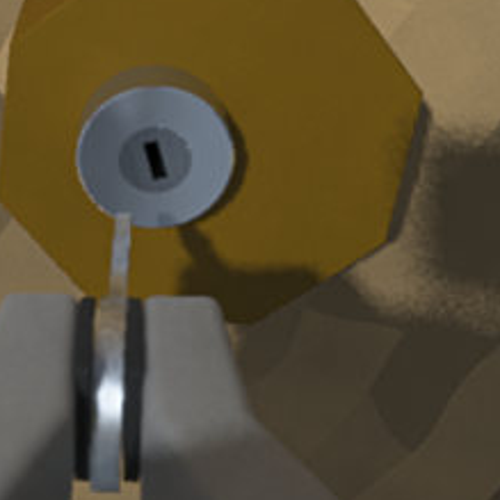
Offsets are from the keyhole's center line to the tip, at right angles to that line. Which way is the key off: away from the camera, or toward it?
away
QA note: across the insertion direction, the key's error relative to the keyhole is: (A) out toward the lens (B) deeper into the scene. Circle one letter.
B
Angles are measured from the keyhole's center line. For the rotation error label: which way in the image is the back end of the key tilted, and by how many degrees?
Left, 2°
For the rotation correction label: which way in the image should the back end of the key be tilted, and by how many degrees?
Right, 2°
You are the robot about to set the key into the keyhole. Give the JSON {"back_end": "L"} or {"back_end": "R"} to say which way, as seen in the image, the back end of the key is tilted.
{"back_end": "L"}
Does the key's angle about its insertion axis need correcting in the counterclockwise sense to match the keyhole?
Yes.
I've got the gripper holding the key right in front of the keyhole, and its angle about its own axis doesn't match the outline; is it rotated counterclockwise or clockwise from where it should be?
It's rotated 17° clockwise from where it should be.
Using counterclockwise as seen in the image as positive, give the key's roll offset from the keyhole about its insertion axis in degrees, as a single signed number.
-17
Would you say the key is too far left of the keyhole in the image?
Yes
